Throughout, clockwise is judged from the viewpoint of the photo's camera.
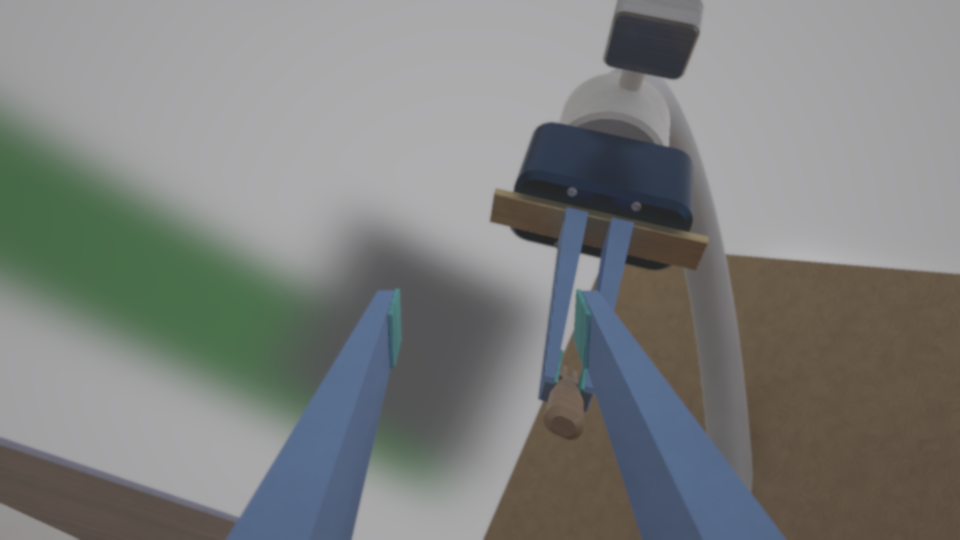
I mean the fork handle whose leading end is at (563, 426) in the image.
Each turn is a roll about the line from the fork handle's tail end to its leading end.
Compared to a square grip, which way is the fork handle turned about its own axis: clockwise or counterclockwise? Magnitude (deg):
clockwise, 11°
